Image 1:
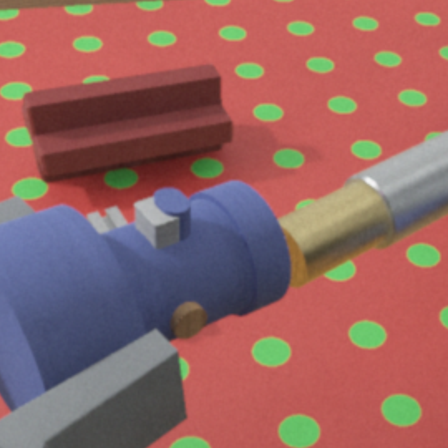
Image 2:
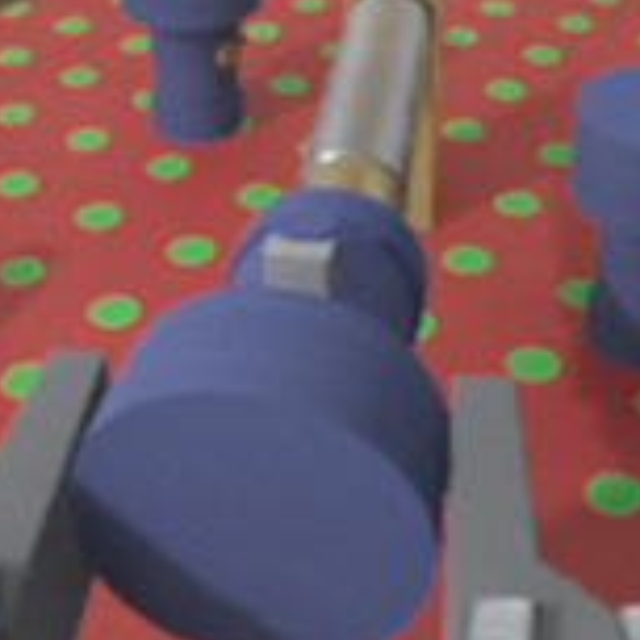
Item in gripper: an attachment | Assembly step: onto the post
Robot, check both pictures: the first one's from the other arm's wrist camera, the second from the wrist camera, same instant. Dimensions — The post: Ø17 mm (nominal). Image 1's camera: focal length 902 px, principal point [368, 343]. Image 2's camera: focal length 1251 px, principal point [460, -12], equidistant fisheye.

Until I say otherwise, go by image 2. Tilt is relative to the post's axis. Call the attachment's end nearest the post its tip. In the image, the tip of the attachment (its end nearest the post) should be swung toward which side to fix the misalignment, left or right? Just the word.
left
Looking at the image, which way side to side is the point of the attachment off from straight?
Right
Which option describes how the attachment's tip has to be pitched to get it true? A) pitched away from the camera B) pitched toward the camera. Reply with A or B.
B
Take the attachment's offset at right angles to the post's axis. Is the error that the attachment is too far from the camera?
No
